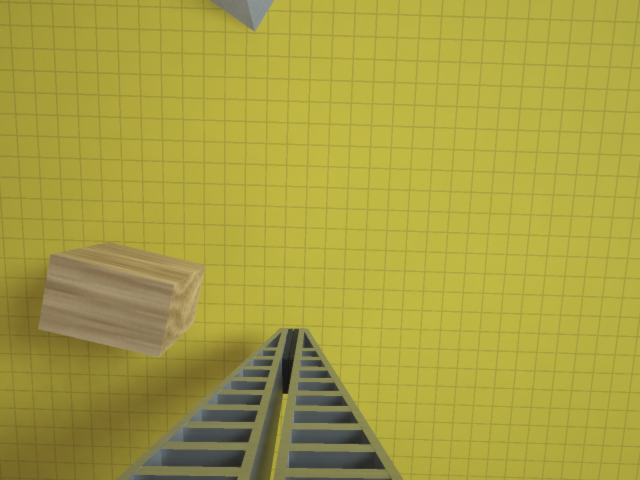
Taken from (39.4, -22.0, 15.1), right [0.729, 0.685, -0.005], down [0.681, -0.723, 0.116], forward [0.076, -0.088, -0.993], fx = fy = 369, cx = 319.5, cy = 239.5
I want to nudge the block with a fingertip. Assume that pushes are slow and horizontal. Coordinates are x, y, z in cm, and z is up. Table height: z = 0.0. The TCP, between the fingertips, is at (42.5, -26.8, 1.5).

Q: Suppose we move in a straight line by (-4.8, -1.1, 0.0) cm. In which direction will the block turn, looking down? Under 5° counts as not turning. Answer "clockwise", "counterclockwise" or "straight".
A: counterclockwise
